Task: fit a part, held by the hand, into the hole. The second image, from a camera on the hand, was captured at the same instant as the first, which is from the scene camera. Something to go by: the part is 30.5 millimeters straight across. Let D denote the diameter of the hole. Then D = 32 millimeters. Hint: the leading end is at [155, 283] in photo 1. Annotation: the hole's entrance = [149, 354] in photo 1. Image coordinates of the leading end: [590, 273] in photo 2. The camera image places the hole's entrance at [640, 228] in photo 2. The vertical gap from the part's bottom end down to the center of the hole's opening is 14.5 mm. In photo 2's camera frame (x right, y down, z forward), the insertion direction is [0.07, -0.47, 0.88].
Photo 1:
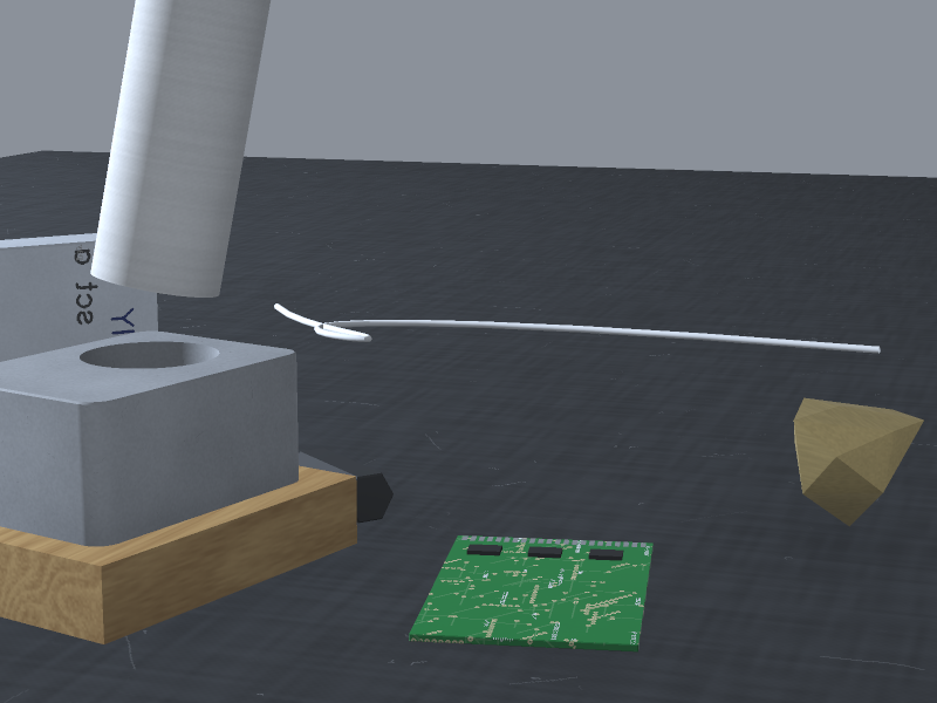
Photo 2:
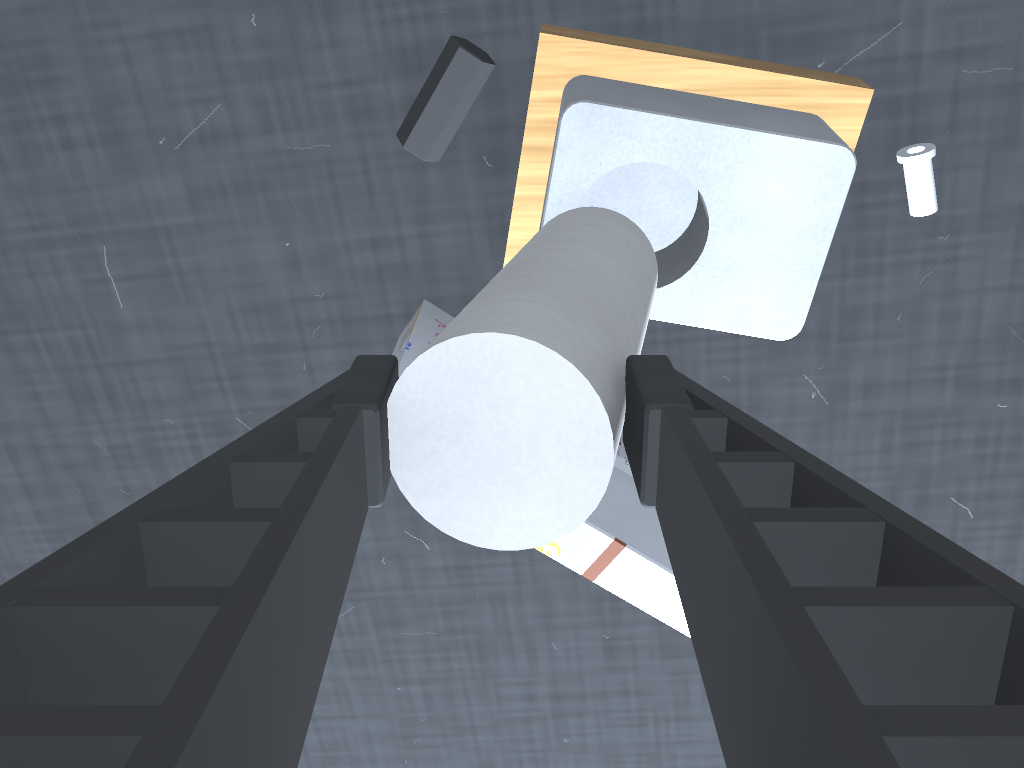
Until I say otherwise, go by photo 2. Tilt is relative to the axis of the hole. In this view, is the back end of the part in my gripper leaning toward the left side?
Yes
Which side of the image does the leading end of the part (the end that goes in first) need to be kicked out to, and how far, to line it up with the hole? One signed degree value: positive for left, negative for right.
6°
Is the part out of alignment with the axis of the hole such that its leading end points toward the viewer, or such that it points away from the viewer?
away
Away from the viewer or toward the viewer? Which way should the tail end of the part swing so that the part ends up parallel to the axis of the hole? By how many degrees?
away, 10 degrees
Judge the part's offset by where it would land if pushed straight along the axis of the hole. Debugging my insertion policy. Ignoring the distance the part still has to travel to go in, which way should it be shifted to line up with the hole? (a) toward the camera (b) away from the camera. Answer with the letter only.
a
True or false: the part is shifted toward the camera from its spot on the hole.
False
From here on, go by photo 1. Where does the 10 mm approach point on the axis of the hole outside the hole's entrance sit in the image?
[148, 312]
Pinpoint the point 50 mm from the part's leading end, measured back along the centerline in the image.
[191, 73]
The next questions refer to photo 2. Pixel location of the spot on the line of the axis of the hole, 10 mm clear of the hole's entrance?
[643, 243]
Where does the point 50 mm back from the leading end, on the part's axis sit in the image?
[556, 335]
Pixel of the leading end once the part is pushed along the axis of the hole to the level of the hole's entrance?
[590, 251]
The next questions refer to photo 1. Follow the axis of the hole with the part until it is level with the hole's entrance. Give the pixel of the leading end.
[157, 343]
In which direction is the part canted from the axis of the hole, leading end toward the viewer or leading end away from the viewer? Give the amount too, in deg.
toward, 1 degree
